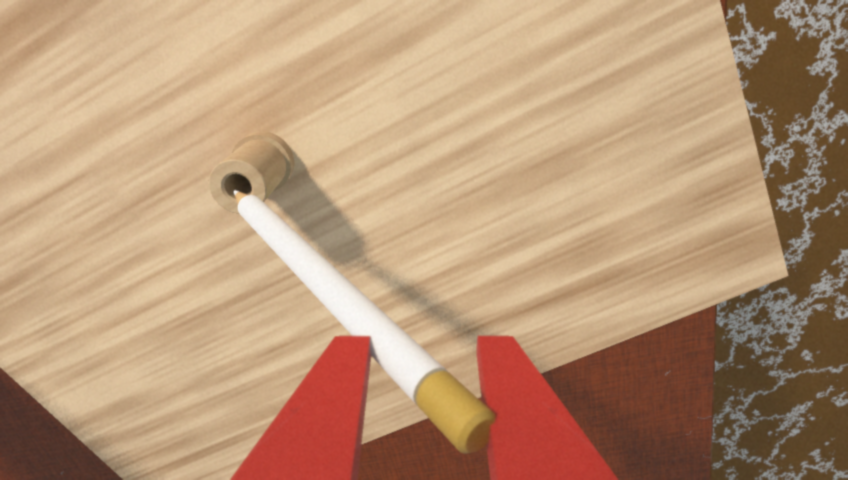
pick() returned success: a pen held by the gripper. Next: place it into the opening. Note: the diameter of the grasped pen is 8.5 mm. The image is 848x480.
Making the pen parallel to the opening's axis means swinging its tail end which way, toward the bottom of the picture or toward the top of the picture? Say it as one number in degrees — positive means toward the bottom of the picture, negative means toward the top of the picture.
-1

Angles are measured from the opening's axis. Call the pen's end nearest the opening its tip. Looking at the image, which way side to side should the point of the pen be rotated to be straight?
Right

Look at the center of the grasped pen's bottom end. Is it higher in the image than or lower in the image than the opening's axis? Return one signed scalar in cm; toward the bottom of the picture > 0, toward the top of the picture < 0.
+0.1
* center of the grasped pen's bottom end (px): x=235, y=191
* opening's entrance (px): x=237, y=187
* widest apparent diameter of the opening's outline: 29 px
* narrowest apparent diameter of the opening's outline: 25 px
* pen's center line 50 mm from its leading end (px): x=283, y=240
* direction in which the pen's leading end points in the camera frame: [-0.57, -0.36, 0.74]
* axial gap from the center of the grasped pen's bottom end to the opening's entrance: 0.2 cm
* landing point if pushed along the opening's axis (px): x=237, y=189
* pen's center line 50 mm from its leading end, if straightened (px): x=175, y=251
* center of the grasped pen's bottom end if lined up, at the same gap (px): x=235, y=189
